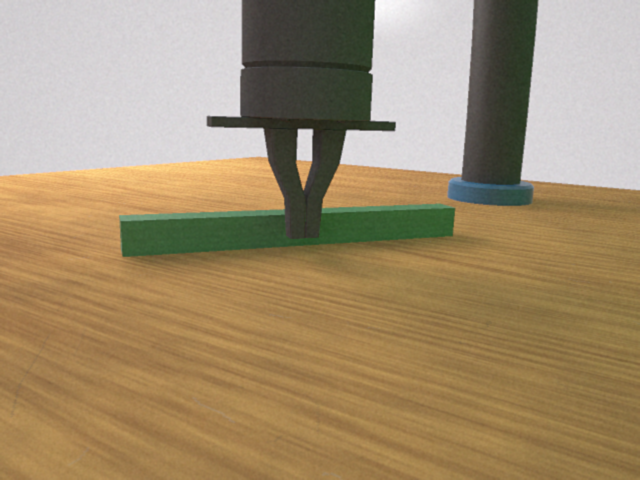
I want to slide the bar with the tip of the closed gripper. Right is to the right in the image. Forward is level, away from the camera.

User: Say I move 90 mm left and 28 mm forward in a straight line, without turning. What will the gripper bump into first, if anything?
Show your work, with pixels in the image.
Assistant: Path of the gripper's tip: (302, 236) to (167, 222)
Height above the table: 12 mm to 12 mm
After 28 mm, a finger hits the bar at (254, 215).
Answer: The bar
